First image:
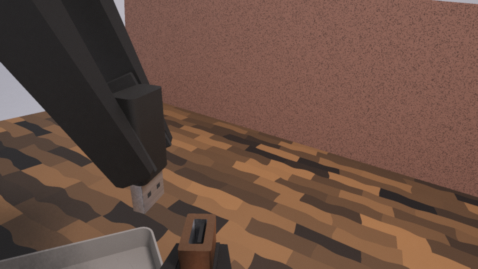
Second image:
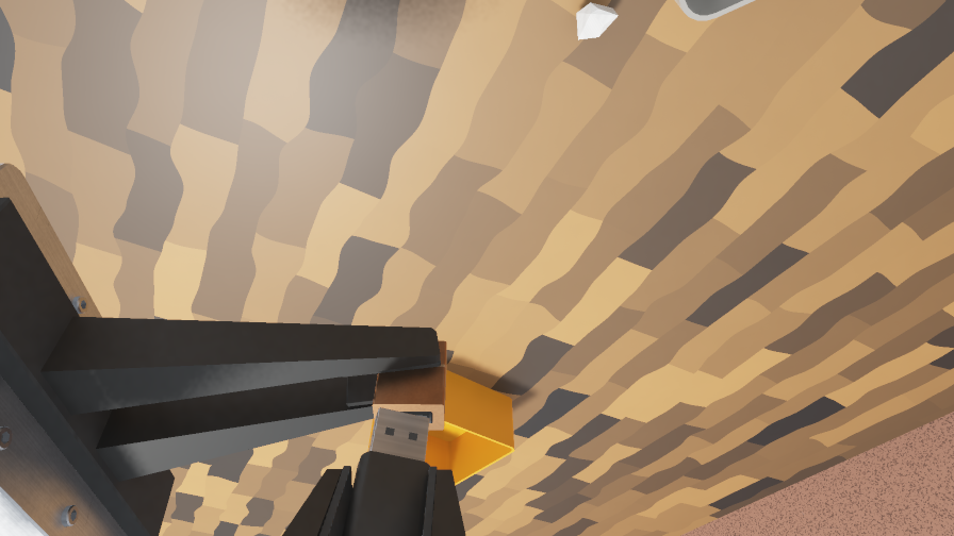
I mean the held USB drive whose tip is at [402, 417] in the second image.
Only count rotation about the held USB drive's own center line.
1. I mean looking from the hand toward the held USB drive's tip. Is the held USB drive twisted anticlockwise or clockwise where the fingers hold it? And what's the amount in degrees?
17 degrees clockwise
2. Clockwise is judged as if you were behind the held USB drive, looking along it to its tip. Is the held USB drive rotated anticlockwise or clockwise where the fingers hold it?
Clockwise
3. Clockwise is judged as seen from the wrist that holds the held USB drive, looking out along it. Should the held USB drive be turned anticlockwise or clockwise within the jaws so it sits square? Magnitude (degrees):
17 degrees anticlockwise
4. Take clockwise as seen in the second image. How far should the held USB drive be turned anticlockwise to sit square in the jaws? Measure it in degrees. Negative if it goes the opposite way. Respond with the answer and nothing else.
17
